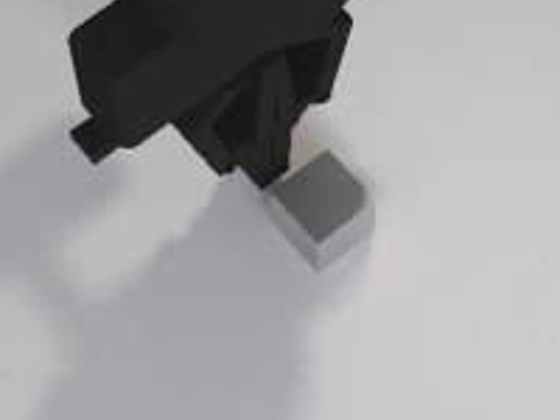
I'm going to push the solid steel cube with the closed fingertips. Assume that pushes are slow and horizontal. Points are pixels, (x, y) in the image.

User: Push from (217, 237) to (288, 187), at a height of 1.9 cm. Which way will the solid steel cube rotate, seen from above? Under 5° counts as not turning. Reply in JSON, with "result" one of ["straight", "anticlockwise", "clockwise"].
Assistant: {"result": "clockwise"}
